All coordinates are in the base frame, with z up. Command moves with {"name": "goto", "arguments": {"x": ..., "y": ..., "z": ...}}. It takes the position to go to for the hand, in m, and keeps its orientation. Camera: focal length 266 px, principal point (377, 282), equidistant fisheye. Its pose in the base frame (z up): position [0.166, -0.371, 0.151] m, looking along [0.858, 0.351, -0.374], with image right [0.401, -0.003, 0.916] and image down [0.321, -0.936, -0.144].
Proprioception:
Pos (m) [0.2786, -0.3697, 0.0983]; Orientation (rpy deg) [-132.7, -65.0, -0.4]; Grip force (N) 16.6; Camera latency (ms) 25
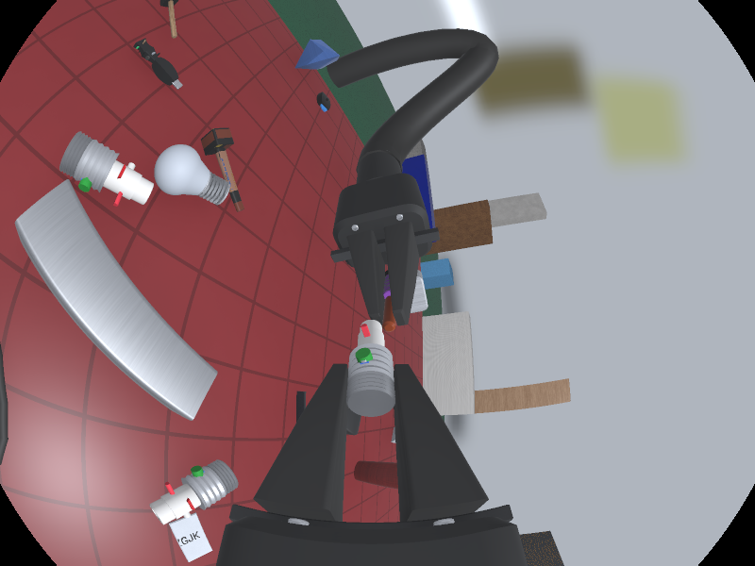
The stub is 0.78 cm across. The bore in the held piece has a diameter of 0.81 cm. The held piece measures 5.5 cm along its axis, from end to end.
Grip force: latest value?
16.6 N

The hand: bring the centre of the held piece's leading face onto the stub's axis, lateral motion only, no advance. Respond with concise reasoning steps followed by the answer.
Now at [0.2786, -0.3697, 0.0983]
Move by [0.0035, -0.0005, 0.0096]
x: 0.2786 + 0.0035 = 0.2821
y: -0.3697 - 0.0005 = -0.3702
z: 0.0983 + 0.0096 = 0.1079
Answer: {"name": "goto", "arguments": {"x": 0.2821, "y": -0.3702, "z": 0.1079}}
